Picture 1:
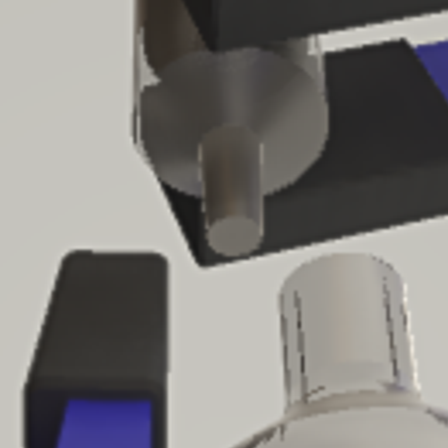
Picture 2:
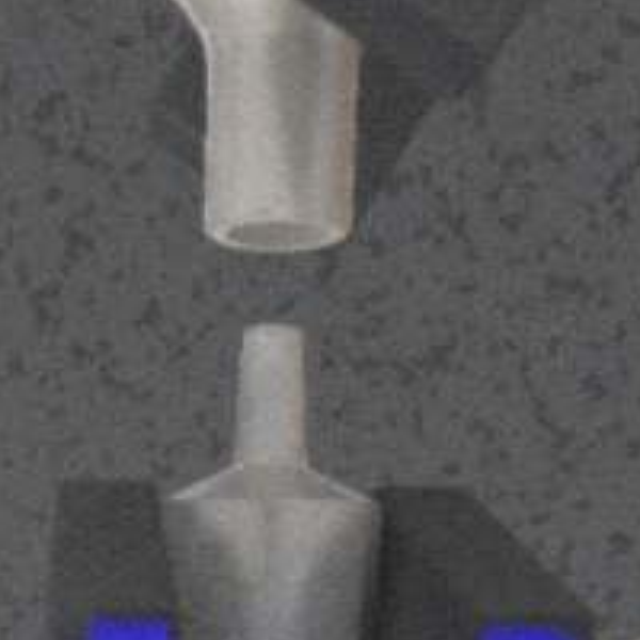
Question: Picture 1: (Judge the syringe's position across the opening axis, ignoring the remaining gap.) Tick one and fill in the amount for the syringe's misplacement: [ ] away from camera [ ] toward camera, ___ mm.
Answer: Toward camera, 2.4 mm
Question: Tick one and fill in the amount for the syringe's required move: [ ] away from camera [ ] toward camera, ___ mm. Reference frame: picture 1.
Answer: Away from camera, 2.4 mm
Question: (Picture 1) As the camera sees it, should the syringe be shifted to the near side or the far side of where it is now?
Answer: the far side
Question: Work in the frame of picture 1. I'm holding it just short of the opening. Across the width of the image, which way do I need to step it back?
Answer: To the right.
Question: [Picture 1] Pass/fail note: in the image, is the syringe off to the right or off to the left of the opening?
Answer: Off to the left
